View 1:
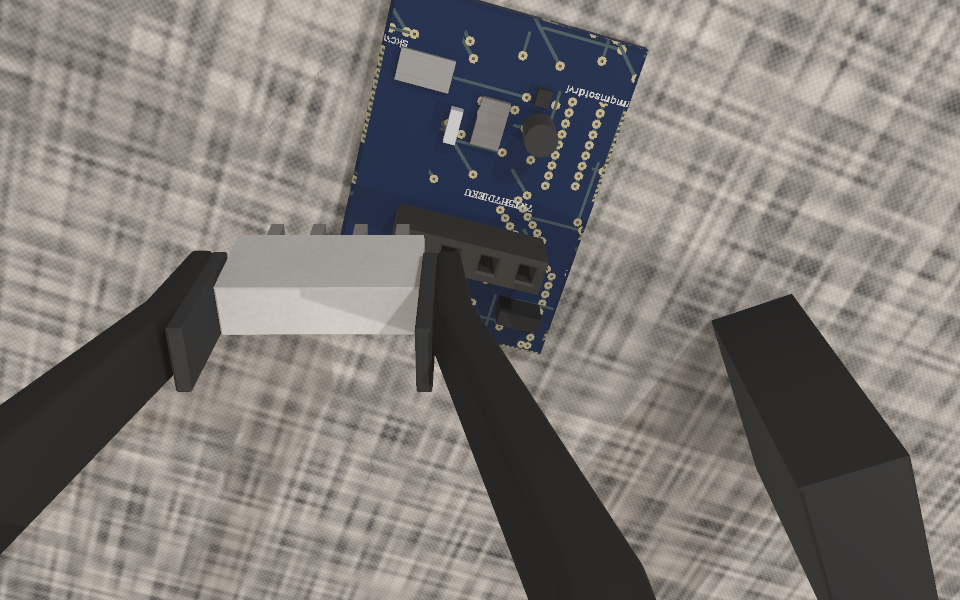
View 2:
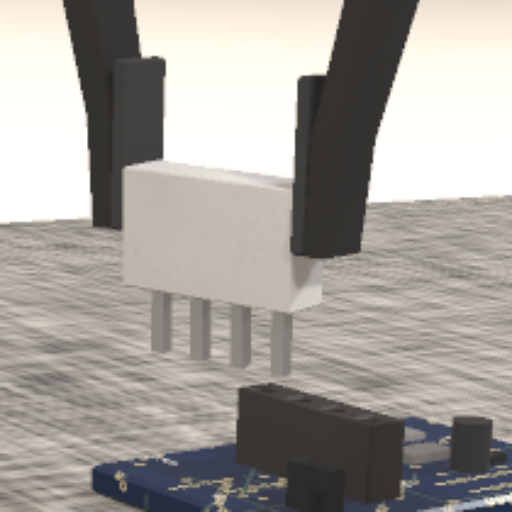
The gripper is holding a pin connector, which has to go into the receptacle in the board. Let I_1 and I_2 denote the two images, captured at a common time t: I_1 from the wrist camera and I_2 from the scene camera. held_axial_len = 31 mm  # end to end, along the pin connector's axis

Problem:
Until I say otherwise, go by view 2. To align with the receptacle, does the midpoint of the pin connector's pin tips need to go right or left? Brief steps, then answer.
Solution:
Leading end at (220, 362), receptacle at (319, 403)
Gap along the axis ≈ 1.8 mm
Pushed straight in, it lands at (219, 373)
Its miss has a component of 101.1 px left
Scale that way ≈ 6.3 px/mm
Offset = 101.1 / 6.3 = 16.0 mm
Answer: Right

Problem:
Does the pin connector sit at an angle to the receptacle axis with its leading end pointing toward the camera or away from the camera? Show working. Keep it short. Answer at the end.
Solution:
If it were straight, the pin connector would be seen about 79° from end-on
It's seen about 76° from end-on
Its rear end leans 79 - 76 = 3° toward the camera, so its leading end points away from the camera
Answer: Away

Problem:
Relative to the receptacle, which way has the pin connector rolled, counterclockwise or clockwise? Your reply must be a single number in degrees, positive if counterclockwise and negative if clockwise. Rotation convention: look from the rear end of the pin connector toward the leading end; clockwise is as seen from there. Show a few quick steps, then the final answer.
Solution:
Across its leading end, its midline runs from (155, 350) to (286, 375)
Matched to the receptacle, that would run from (170, 346) to (272, 379)
So it's rolled about 15° counterclockwise
Answer: +15

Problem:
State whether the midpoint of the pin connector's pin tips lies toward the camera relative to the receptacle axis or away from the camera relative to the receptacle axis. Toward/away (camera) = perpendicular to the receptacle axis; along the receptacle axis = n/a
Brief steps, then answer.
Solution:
View 2: leading end at (220, 362), receptacle at (319, 403)
View 1: leading end at (340, 229), receptacle at (468, 261)
Let g be the gap along the axis, d the offset away from view 2's camera, and s the offset to the right in view 2
s ≈ -16.0 mm
In view 2 it looks 5.9 mm out along the axis: 0.98 g + 0.21 d = 5.9
In view 1 it looks -6.1 mm out along the axis: 0.42 g - 0.75 d - 0.51 s = -6.1
Solving: g = 1.7 mm, d = 20.0 mm
Answer: Away

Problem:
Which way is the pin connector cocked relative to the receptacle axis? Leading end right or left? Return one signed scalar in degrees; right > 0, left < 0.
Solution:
+1
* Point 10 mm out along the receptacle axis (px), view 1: (468, 283)
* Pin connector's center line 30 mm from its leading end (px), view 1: (319, 310)
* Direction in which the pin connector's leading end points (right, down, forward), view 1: [-0.02, -0.51, 0.86]
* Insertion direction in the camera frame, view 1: [-0.01, -0.46, 0.89]
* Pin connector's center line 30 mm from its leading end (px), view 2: (222, 178)
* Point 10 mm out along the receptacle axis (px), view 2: (322, 339)
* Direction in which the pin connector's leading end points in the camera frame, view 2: [-0.01, 0.94, 0.33]
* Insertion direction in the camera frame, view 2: [-0.03, 0.96, 0.29]
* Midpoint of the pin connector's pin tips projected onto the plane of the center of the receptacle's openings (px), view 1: (342, 226)
